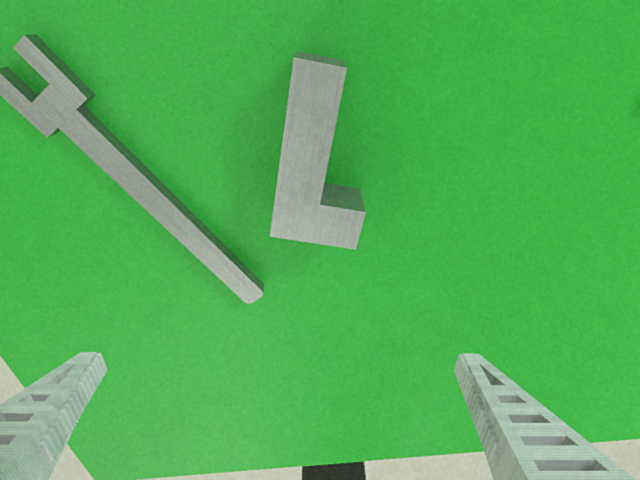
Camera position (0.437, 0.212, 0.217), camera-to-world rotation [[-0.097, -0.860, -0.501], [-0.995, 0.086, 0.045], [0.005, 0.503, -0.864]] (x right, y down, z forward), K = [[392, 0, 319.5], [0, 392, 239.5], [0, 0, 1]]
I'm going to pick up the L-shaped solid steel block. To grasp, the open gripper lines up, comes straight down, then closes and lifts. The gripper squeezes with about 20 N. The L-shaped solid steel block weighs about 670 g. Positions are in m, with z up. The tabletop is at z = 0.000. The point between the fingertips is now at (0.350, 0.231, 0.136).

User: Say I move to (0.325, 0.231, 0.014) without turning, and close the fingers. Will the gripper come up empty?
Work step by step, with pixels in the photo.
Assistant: Open fingertips: (217, 232) and (390, 234)
Their height above the table: 0.014 m
Way in: clear.
The fingers overlap it by 0.018 m from their tips.
They meet a corner or a slope.
That's too steep for friction to hold.
Answer: Yes

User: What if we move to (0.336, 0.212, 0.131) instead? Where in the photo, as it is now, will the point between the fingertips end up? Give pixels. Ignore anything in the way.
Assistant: (350, 376)

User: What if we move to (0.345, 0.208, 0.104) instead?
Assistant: (353, 300)
